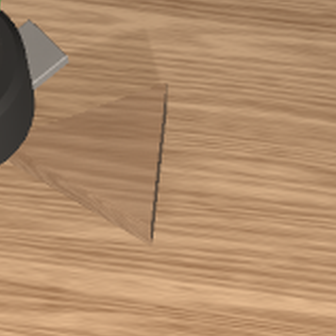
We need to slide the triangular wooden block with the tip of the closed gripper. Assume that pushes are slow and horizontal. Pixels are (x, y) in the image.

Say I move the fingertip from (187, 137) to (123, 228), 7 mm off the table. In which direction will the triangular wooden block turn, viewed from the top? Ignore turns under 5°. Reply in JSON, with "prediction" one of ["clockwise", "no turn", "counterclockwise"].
{"prediction": "clockwise"}
